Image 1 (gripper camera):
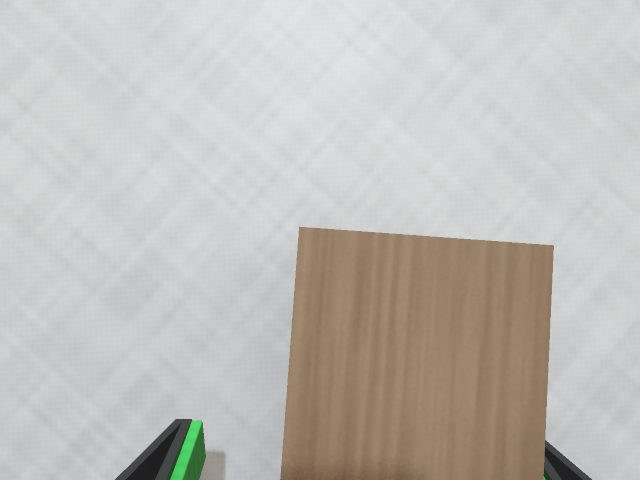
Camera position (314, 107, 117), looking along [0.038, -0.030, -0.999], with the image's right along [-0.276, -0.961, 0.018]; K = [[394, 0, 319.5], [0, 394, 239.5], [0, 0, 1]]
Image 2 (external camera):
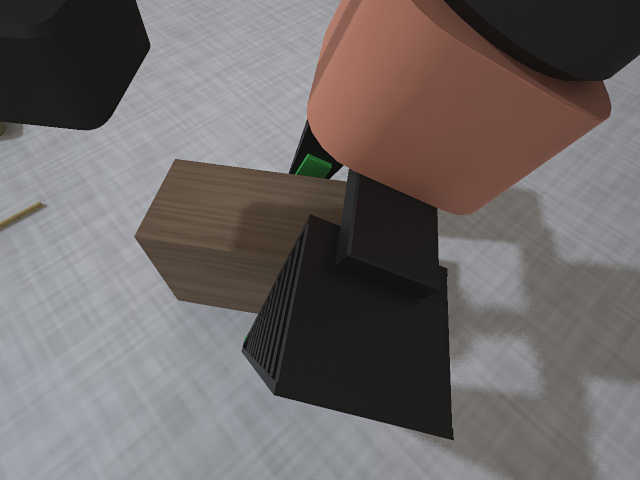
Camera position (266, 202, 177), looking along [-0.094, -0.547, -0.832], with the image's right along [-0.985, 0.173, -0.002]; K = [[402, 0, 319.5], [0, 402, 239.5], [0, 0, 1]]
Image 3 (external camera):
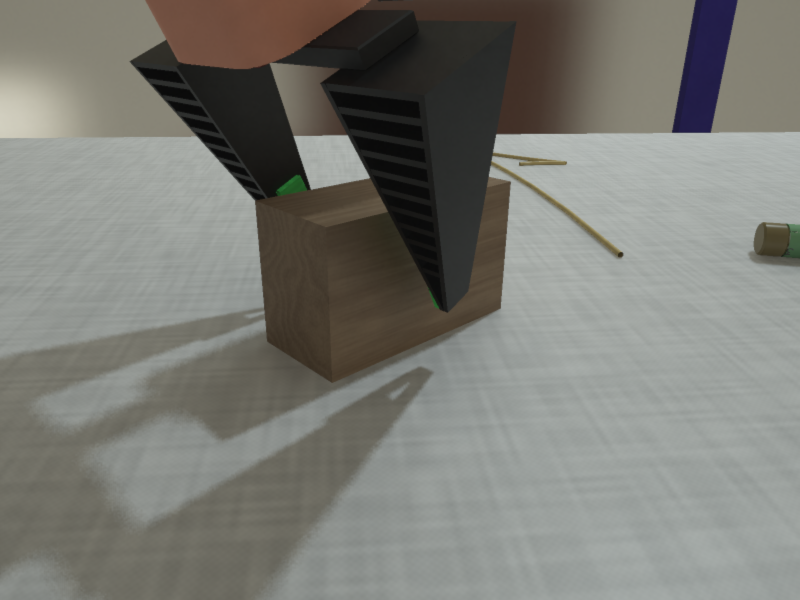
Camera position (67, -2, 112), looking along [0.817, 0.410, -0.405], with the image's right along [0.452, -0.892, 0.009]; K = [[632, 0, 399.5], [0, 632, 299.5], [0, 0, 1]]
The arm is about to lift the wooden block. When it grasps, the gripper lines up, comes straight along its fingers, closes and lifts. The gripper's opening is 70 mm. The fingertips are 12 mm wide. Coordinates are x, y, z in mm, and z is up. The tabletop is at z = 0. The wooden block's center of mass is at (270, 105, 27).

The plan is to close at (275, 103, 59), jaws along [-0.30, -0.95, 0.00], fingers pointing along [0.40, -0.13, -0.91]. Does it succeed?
No
